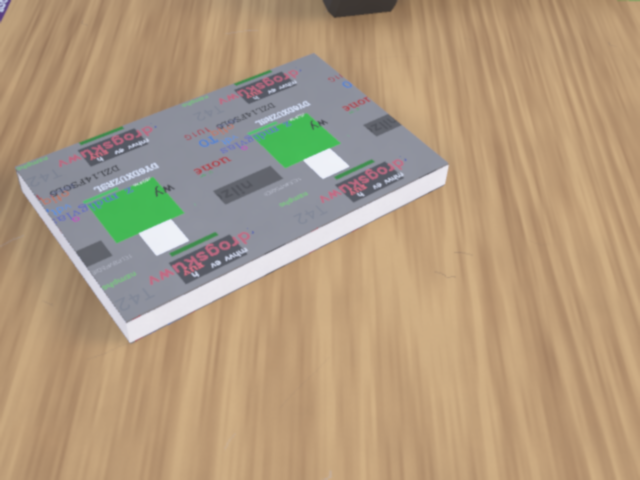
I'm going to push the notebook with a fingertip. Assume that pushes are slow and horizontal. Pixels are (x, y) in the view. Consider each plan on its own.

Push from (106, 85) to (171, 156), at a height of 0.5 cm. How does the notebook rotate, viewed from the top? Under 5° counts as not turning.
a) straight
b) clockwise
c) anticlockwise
c

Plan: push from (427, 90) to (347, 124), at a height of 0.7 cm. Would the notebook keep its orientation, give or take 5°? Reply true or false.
true

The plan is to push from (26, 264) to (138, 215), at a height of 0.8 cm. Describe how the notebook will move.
It slides along with almost no turn.
